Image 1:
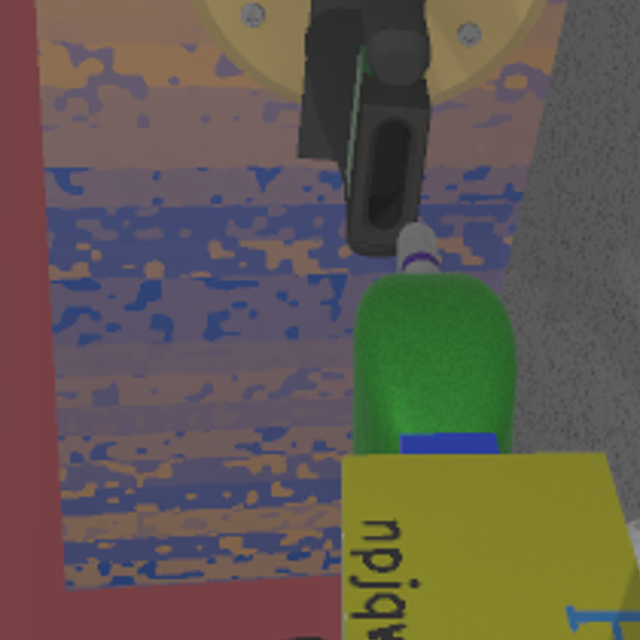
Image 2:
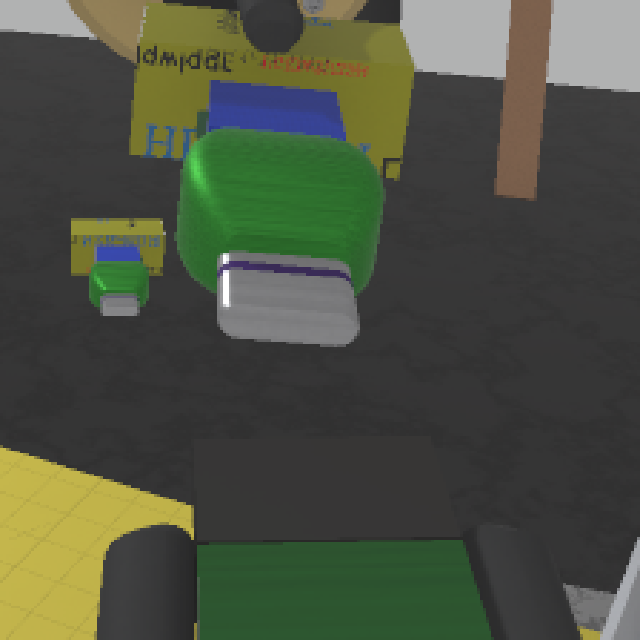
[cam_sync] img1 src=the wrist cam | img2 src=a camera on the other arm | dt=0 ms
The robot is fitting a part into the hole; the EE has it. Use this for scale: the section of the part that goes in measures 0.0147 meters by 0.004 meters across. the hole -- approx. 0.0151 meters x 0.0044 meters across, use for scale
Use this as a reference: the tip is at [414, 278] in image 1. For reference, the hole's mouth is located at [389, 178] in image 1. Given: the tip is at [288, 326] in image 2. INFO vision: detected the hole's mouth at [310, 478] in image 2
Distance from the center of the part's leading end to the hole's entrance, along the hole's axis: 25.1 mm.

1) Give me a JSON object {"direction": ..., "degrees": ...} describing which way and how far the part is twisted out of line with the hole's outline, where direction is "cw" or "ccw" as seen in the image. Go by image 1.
{"direction": "ccw", "degrees": 5}
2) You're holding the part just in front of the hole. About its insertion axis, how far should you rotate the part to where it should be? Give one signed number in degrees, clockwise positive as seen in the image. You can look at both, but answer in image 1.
+5°
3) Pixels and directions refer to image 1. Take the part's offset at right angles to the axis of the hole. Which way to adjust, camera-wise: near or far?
Near.
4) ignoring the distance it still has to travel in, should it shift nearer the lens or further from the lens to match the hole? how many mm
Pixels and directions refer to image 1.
nearer the lens, 1 mm
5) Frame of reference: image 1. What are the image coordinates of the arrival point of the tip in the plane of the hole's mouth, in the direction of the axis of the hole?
[403, 184]
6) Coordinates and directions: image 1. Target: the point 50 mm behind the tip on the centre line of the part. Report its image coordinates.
[455, 621]
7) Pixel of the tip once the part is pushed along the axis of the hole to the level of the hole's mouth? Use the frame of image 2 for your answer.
[316, 496]
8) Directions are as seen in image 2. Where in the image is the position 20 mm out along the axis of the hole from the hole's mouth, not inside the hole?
[287, 338]
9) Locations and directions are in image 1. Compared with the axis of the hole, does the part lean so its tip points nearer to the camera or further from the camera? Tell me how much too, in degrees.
Nearer, 3°
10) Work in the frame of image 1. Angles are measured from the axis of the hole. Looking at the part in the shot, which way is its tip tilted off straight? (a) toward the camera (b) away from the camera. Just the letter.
a
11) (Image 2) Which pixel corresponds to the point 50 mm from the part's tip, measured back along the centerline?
[271, 125]
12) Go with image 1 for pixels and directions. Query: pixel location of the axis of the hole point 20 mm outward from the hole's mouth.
[396, 251]
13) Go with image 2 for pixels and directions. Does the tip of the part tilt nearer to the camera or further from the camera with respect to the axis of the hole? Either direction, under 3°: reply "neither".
neither
